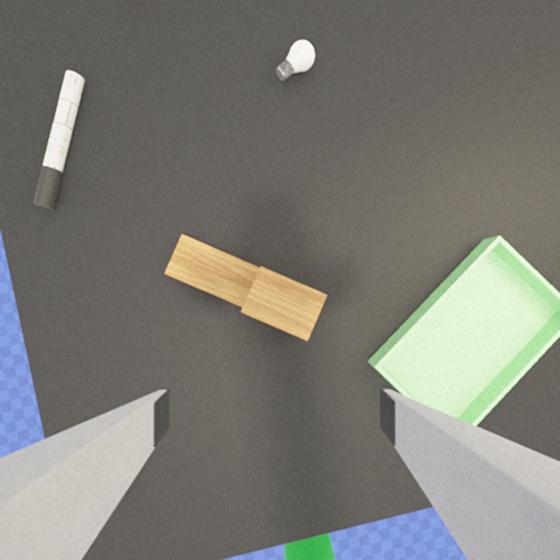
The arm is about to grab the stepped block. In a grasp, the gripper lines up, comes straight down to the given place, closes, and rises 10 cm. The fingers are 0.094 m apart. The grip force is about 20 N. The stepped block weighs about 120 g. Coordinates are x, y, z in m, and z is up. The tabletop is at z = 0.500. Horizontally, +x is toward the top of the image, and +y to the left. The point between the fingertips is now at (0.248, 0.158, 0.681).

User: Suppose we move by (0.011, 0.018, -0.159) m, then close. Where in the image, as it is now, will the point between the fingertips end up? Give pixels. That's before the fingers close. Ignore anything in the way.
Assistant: (257, 331)

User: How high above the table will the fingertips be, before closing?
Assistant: 0.022 m

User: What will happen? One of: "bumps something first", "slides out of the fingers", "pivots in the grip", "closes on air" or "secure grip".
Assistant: bumps something first

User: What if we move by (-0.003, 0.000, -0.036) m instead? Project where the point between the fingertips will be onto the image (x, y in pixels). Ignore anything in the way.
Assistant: (275, 388)

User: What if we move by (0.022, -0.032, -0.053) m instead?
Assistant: (326, 338)
